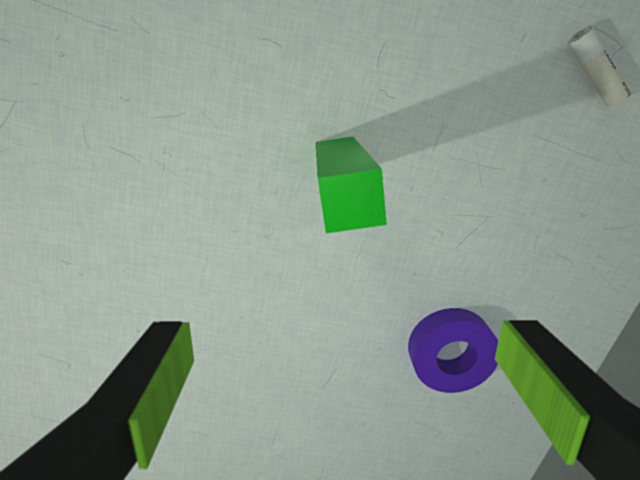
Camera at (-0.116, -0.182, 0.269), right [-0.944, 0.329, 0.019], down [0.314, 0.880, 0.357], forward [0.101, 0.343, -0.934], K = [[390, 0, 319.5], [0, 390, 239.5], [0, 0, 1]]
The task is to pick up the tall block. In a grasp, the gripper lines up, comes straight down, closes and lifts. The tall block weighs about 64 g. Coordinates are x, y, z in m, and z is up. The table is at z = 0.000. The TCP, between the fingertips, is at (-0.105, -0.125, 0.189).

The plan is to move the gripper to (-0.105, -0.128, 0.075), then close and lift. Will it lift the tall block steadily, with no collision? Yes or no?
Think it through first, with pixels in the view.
Open fingertips: (254, 204) and (400, 204)
Their height above the table: 0.075 m
Way in: clear.
The fingers overlap it by 0.041 m from their tips.
Width at the pads: 0.028 m
Once gripped, the pads press on it head-on.
Weight: about 64 g
Center of mass: (342, 173), 0.011 m horizontally from the middle of where it's gripped
The pads can hold that.
Answer: Yes

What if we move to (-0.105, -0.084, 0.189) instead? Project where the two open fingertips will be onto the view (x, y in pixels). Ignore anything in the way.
(257, 457) and (522, 454)

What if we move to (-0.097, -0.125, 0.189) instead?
(163, 350) and (466, 349)

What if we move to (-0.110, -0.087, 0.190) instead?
(270, 448) and (541, 445)

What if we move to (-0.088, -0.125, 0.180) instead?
(144, 339) and (421, 337)
